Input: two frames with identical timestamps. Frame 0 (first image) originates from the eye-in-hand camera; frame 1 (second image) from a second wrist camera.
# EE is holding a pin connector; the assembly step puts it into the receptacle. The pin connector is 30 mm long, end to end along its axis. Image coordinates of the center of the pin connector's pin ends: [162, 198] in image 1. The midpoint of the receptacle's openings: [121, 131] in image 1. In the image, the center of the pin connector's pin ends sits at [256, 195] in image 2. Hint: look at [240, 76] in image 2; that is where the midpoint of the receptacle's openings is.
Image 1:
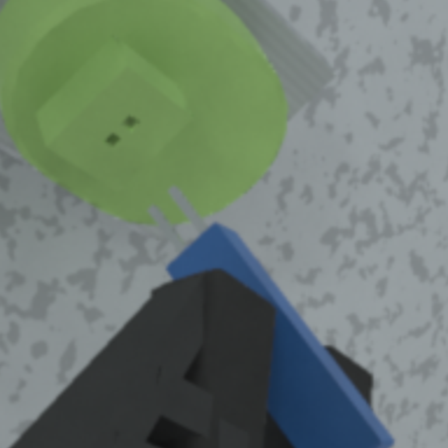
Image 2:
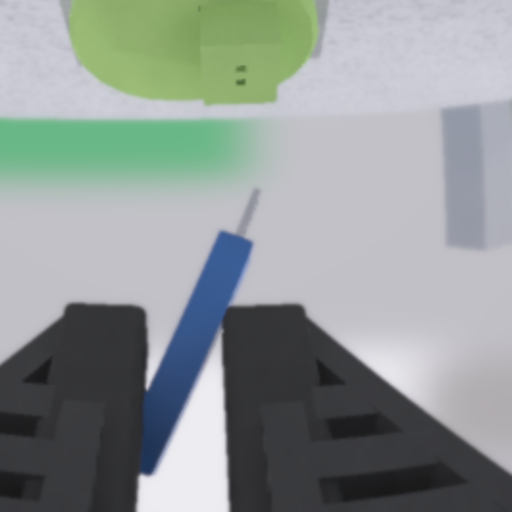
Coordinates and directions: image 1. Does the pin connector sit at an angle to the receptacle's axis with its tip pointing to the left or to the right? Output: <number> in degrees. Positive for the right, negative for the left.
-12
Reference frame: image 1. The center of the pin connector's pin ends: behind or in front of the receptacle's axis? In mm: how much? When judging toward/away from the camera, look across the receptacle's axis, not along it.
2 mm in front
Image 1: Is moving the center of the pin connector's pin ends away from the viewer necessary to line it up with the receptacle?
Yes
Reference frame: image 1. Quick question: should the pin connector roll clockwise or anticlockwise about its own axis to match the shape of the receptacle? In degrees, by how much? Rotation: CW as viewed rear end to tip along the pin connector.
3 degrees anticlockwise
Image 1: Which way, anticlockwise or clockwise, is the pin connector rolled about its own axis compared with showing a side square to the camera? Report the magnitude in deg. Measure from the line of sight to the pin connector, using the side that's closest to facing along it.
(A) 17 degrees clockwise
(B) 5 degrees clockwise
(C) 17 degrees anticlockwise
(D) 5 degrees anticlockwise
C
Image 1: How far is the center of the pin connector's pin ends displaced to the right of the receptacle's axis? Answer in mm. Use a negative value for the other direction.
1
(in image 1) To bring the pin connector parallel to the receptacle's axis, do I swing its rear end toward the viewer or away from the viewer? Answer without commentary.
Toward
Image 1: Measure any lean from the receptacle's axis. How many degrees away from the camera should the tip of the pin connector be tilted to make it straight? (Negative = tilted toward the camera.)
20°
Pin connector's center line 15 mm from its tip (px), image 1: [257, 325]
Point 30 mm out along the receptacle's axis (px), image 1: [205, 336]
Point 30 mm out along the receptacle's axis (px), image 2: [254, 339]
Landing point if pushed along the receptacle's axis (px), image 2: [249, 85]
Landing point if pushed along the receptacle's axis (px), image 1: [126, 113]
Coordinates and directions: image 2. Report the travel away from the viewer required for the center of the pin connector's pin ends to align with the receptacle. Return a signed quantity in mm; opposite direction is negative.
-2
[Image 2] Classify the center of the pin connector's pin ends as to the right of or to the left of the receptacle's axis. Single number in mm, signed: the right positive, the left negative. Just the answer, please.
1
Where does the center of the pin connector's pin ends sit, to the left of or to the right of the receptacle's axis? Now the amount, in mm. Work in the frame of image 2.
1 mm right
